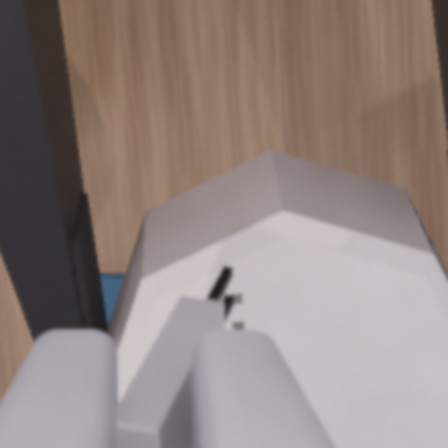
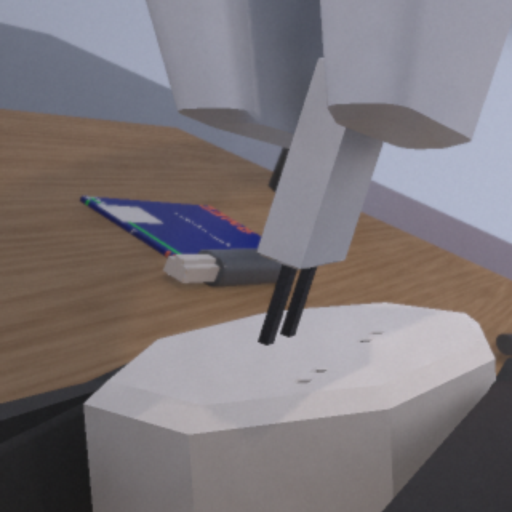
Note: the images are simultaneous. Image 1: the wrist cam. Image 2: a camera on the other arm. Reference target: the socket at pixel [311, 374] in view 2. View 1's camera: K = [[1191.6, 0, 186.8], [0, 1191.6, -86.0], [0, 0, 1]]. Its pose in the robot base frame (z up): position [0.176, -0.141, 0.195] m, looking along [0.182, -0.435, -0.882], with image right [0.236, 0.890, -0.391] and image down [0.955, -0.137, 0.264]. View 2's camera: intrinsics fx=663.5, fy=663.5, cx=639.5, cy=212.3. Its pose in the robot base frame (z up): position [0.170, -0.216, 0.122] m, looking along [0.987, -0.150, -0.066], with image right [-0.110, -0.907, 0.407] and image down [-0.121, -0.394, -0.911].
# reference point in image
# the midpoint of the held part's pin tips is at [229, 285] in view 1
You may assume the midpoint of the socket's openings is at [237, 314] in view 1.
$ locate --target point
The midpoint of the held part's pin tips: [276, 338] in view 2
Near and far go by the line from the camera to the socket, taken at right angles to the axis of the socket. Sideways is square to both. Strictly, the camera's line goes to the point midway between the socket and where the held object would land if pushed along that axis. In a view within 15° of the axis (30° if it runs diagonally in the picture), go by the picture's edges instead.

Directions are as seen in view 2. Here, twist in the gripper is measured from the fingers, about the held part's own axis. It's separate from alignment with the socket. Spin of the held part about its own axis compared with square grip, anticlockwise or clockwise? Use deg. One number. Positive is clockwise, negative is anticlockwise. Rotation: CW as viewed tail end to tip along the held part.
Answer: -4
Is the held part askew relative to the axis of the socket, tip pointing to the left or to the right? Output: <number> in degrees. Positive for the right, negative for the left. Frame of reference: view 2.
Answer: -18
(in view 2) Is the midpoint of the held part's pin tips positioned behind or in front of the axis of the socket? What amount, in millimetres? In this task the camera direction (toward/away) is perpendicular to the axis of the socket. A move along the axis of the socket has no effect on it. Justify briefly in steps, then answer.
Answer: View 2: tip at [276, 338], socket at [311, 374]
View 1: tip at [229, 285], socket at [237, 314]
Let g be the gap along the axis, d the offset away from view 2's camera, and s the offset to the right in view 2
s ≈ -3.1 mm
In view 2 it looks 4.0 mm out along the axis: 0.95 g + 0.3 d + 0.01 s = 4.0
In view 1 it looks -3.0 mm out along the axis: 0.51 g + 0.75 d + 0.43 s = -3.0
Solving: g = 6.3 mm, d = -6.5 mm
So: 6.5 mm in front
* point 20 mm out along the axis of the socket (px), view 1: [248, 423]
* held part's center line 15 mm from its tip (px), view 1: [184, 371]
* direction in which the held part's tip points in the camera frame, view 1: [0.32, -0.27, 0.91]
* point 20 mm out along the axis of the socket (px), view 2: [302, 197]
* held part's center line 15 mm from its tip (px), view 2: [322, 198]
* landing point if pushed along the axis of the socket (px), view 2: [280, 399]
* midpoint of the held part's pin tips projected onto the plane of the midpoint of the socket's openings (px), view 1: [226, 256]
